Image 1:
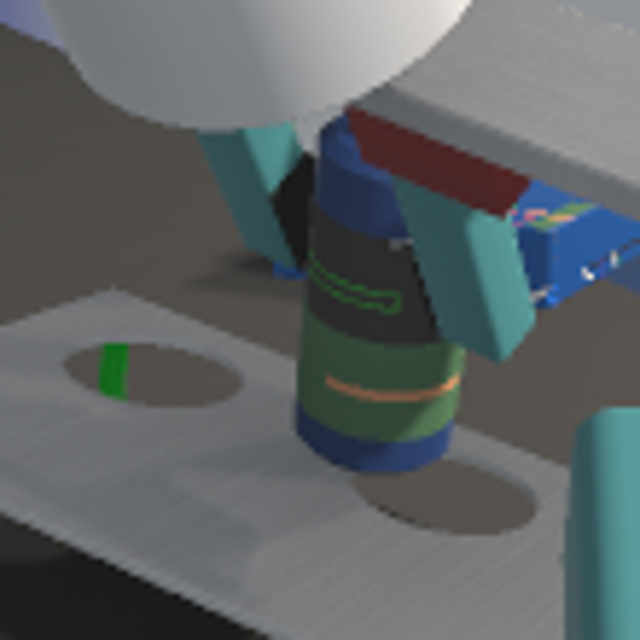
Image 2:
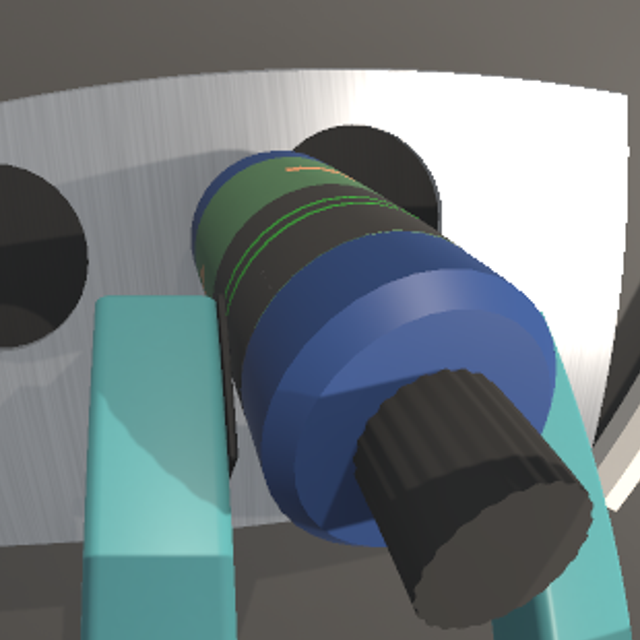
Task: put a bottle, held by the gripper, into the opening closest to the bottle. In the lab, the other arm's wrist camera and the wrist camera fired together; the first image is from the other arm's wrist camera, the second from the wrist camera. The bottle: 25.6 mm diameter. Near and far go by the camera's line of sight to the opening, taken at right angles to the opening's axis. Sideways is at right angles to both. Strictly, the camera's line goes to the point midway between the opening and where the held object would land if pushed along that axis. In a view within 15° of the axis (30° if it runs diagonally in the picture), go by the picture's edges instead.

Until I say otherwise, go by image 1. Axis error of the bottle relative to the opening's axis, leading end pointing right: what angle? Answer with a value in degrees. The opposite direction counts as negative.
2
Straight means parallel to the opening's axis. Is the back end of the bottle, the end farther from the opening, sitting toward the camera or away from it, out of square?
Toward the camera
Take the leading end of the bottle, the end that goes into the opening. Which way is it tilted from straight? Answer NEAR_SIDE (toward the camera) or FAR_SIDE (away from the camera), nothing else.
FAR_SIDE
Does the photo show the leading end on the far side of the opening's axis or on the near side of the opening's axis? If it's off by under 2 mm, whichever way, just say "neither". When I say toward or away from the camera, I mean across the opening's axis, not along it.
far side
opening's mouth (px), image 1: (444, 489)
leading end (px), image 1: (371, 437)
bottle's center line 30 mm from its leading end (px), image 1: (391, 270)
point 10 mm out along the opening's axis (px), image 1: (455, 432)
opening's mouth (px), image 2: (357, 221)
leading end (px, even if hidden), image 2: (274, 233)
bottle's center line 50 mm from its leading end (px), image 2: (425, 432)
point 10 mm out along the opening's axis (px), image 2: (380, 231)
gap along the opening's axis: 3.8 mm
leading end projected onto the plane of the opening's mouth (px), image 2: (269, 229)
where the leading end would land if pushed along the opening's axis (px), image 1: (367, 458)
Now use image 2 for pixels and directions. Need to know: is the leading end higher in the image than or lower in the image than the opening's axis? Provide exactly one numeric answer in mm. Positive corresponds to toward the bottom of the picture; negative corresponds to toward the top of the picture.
7.7
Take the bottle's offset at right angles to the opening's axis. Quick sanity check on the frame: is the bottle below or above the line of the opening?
Below
